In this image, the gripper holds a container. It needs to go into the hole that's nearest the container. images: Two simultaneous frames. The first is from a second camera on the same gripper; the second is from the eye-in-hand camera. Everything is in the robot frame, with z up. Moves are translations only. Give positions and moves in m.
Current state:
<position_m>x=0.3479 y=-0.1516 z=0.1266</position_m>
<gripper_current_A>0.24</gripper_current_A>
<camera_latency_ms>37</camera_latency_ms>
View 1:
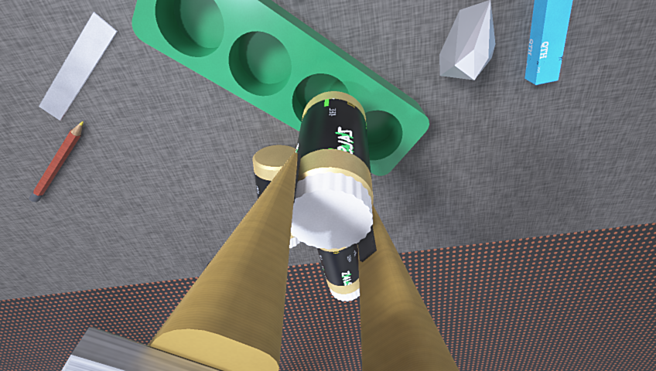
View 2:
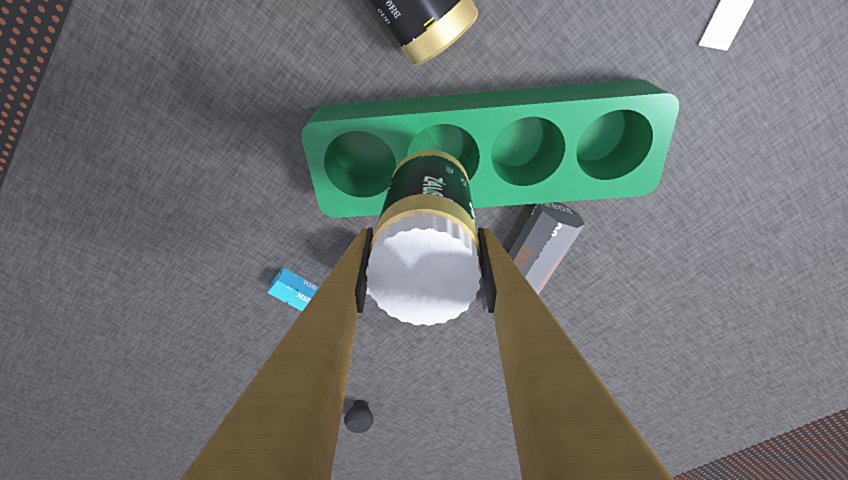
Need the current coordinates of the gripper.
x=0.3479 y=-0.1516 z=0.1266
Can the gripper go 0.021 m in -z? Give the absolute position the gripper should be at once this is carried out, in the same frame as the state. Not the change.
x=0.3479 y=-0.1516 z=0.1056
